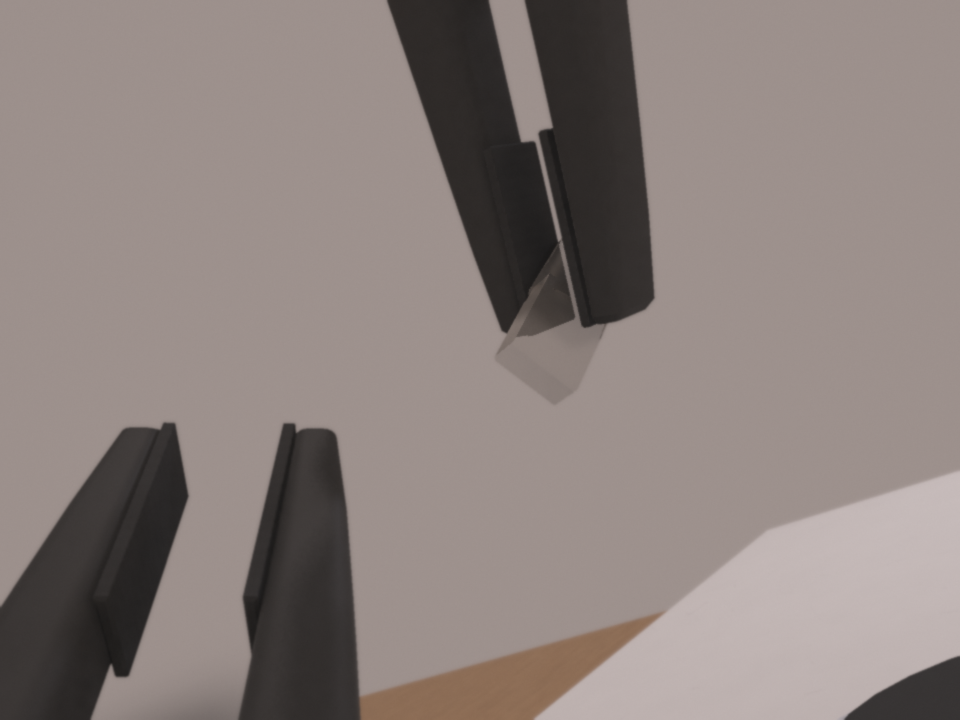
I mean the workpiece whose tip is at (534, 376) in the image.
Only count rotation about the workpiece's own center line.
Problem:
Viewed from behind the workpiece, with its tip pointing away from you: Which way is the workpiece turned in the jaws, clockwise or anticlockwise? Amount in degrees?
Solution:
25.3° clockwise
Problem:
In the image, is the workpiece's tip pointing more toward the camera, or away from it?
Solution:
toward
